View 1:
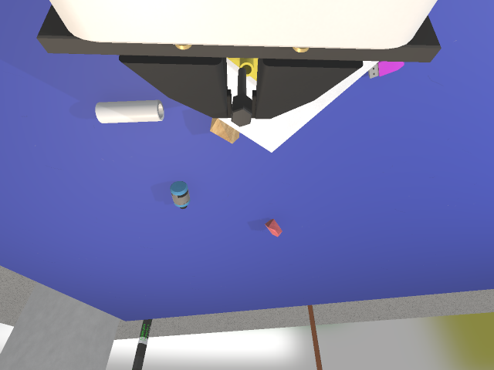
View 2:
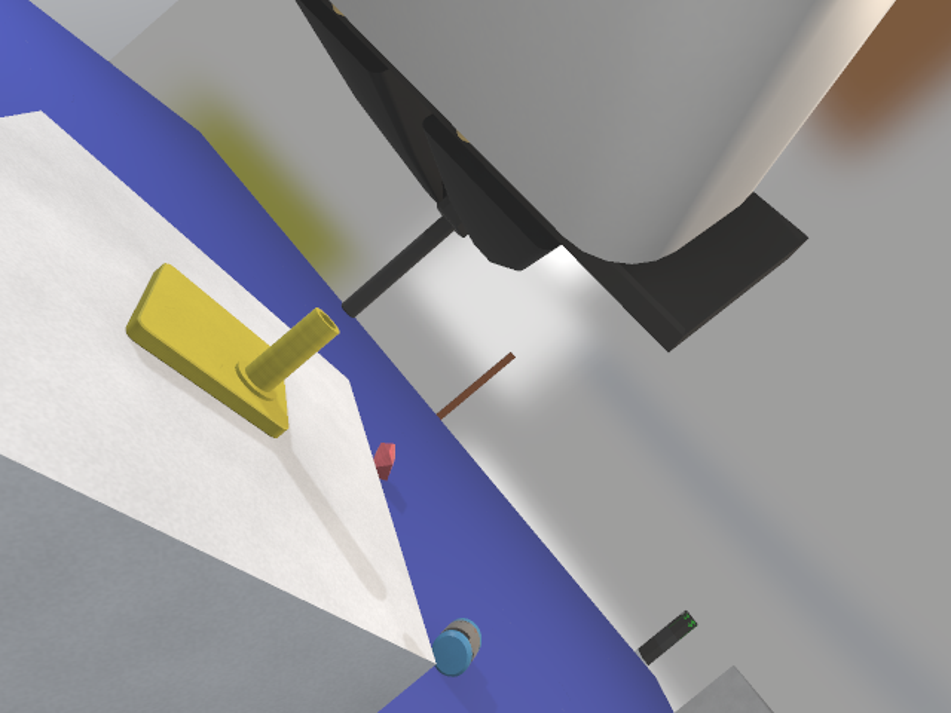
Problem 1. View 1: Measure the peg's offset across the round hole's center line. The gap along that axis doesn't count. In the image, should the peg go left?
No
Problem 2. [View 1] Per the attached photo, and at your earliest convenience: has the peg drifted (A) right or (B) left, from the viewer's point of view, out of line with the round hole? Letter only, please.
B
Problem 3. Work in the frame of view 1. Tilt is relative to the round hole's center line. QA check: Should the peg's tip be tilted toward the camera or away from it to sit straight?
The tip should be tilted 2° toward the camera.
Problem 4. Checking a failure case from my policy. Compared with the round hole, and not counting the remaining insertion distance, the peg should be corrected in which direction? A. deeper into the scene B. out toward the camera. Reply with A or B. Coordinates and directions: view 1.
A
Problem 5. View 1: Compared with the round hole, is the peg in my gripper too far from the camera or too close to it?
It's too close to the camera.
